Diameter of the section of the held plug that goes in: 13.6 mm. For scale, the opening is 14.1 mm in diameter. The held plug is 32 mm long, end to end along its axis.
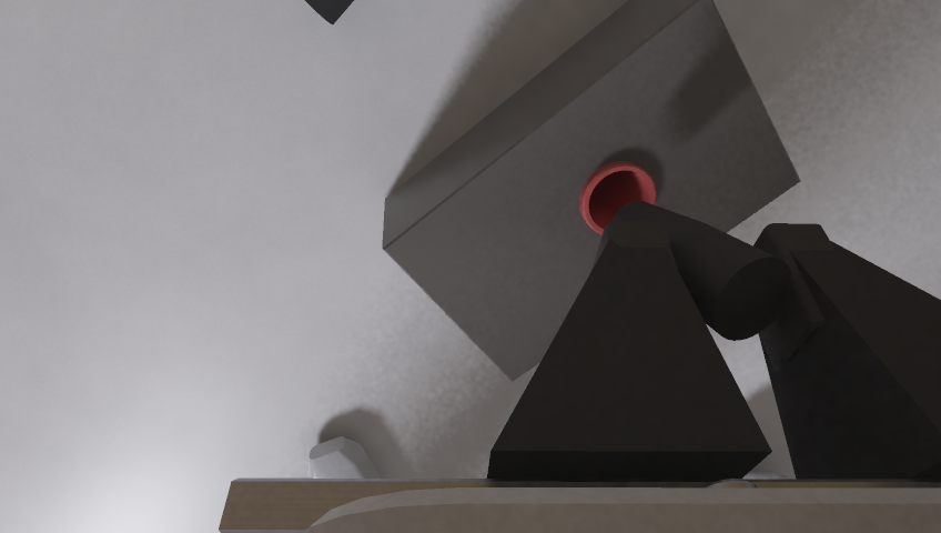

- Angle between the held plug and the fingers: 29 deg
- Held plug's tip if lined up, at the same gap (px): (638, 219)
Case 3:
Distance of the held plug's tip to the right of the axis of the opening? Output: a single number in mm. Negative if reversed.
-1.2
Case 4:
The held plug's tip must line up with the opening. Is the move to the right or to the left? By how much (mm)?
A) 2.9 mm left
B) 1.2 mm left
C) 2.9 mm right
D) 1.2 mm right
D
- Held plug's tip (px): (632, 224)
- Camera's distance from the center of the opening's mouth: 12.6 cm
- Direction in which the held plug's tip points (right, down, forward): [-0.32, -0.42, 0.85]
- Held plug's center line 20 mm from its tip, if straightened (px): (677, 267)
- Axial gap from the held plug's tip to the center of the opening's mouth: 10.5 mm
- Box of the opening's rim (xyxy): [588, 170, 650, 231]
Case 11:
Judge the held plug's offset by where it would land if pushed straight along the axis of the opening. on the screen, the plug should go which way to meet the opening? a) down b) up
b
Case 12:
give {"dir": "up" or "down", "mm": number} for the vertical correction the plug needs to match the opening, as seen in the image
{"dir": "up", "mm": 1.2}
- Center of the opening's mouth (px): (620, 201)
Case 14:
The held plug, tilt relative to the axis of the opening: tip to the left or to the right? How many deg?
12 deg left
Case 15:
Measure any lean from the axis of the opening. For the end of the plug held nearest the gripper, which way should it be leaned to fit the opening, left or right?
left
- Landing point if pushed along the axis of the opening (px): (613, 207)
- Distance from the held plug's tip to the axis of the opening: 1.7 mm
